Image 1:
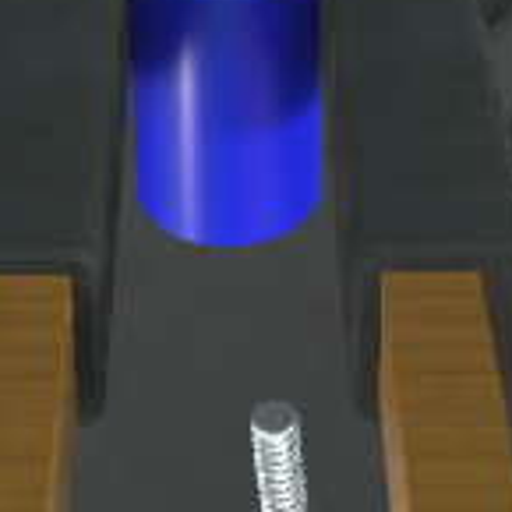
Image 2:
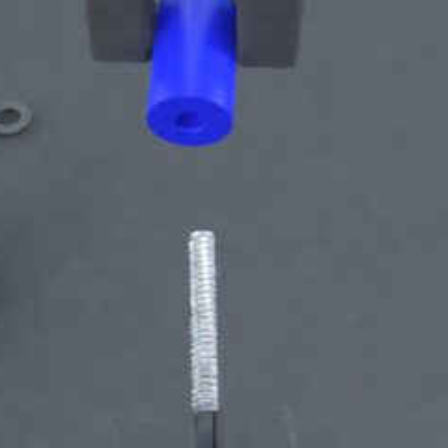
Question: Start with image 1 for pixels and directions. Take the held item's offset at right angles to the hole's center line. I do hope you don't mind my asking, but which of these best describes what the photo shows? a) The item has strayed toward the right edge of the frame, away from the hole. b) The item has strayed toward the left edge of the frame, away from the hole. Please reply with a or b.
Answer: a
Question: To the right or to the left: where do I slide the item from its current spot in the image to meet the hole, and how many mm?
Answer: To the left, 3 mm
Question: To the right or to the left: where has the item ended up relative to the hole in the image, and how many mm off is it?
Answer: To the right, 3 mm
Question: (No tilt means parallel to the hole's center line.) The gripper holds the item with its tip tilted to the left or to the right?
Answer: The tip is tilted to the left.
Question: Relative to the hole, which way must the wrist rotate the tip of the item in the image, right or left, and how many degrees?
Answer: Right, 4 degrees
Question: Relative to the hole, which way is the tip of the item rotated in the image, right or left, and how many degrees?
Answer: Left, 4 degrees
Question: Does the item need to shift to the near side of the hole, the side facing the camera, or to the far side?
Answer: far
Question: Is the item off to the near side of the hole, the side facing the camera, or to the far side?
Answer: near
